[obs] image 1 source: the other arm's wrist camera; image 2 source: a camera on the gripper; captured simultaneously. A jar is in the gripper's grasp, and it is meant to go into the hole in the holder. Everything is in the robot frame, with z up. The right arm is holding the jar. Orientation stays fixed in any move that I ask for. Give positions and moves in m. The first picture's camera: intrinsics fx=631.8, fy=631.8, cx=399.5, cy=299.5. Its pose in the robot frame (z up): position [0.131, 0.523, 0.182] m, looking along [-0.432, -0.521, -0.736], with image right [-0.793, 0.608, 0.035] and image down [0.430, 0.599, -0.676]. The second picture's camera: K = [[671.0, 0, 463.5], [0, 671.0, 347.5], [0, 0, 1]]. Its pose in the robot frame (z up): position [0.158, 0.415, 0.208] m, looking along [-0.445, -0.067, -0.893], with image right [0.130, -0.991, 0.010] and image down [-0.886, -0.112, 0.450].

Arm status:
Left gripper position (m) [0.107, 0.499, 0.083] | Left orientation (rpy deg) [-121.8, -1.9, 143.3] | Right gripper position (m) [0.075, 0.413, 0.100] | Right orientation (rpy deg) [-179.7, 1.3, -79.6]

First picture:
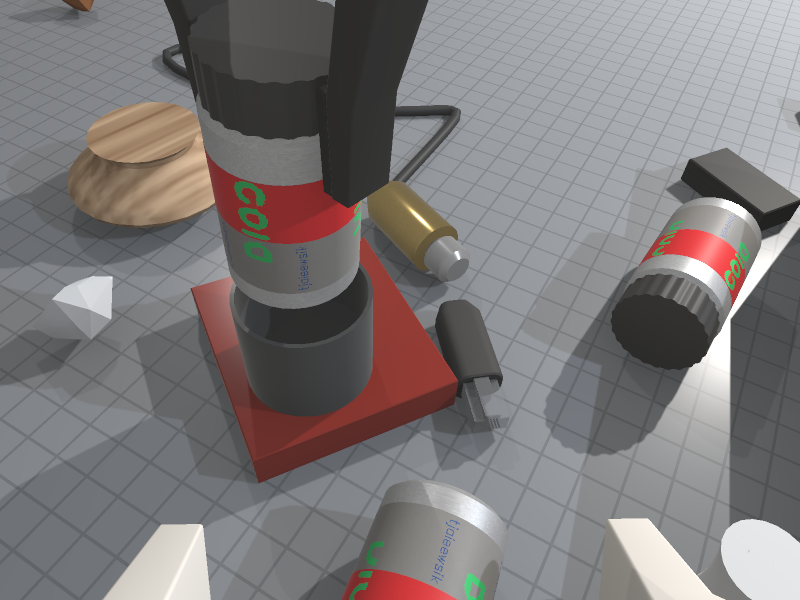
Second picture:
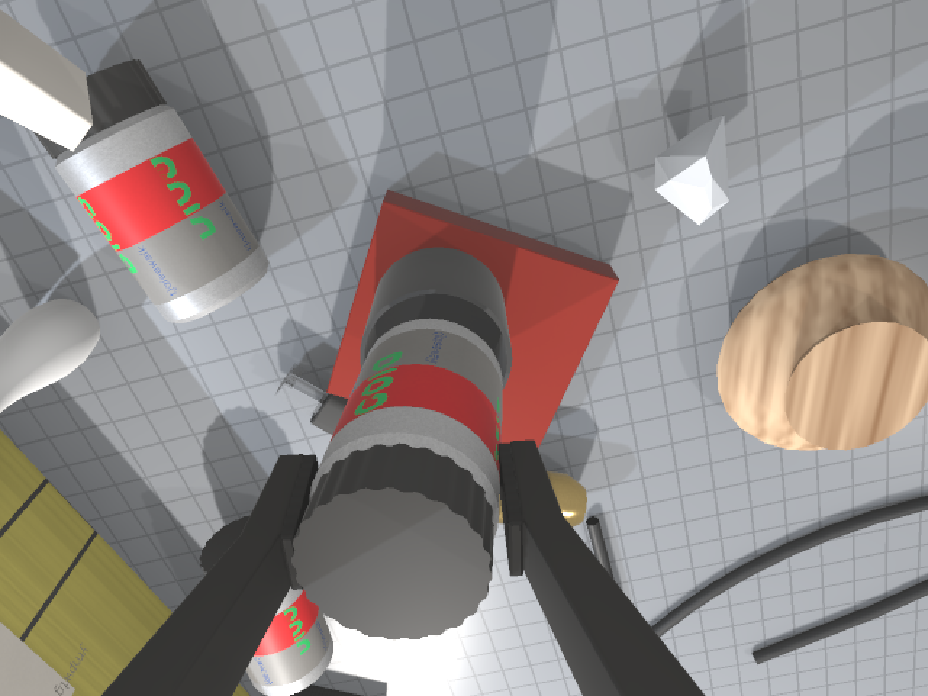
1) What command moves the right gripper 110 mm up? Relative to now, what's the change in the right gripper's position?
[0.000, 0.000, 0.110]
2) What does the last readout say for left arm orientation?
[-121.8, -1.9, 143.3]
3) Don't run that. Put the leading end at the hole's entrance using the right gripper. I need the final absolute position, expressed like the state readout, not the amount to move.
[0.074, 0.412, 0.087]
